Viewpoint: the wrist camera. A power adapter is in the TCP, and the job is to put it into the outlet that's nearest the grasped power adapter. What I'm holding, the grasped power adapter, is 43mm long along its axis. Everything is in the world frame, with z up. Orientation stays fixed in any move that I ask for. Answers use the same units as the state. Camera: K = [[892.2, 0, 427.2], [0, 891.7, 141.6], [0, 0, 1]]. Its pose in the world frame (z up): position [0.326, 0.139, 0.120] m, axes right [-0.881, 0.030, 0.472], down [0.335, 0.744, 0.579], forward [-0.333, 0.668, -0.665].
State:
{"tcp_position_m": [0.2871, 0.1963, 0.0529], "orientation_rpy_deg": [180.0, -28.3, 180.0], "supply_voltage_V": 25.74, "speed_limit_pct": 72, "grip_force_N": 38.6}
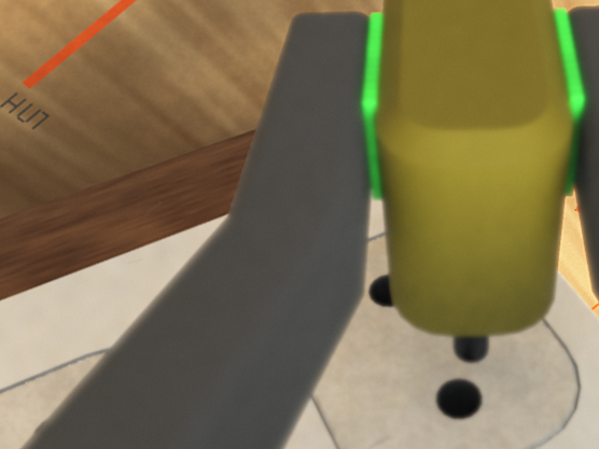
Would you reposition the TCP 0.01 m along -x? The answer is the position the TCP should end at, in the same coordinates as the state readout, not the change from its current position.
[0.2771, 0.1963, 0.0529]
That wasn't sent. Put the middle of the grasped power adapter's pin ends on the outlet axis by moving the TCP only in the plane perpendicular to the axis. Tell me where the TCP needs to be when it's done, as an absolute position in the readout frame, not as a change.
[0.2956, 0.1963, 0.0557]
